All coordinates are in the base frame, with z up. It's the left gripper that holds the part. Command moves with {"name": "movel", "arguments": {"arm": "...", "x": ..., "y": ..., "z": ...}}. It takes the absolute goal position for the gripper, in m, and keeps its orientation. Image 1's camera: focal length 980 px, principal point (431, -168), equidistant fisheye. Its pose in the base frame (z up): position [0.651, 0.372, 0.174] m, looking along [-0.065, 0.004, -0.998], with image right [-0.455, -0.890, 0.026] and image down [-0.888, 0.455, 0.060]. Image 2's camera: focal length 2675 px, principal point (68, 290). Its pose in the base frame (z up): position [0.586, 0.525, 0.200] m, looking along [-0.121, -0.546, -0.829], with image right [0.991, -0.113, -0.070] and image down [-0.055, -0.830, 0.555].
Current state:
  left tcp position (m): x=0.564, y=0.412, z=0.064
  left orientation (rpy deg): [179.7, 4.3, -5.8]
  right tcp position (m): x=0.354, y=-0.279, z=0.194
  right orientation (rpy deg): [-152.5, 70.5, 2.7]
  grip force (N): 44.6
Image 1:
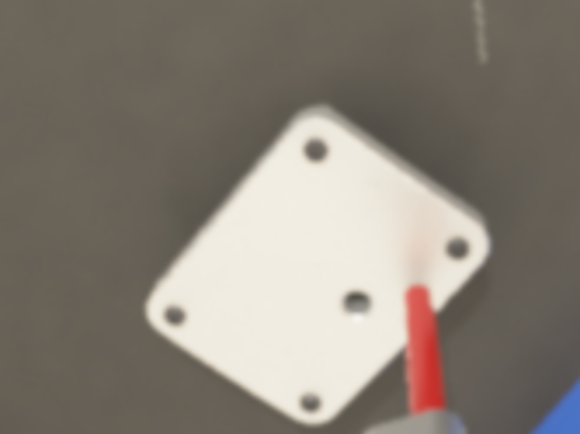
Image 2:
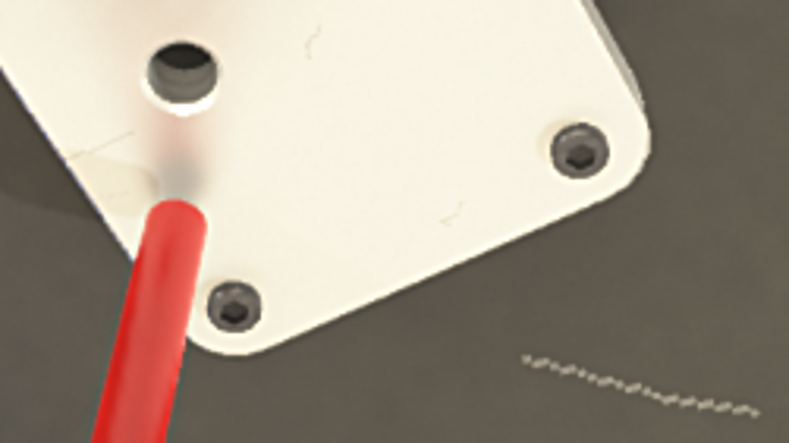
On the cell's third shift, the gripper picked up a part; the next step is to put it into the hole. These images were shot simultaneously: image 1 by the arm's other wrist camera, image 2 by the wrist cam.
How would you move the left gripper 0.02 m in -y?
{"name": "movel", "arguments": {"arm": "left", "x": 0.564, "y": 0.392, "z": 0.064}}
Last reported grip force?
44.6 N
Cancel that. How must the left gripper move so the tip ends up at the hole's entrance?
{"name": "movel", "arguments": {"arm": "left", "x": 0.565, "y": 0.424, "z": 0.061}}
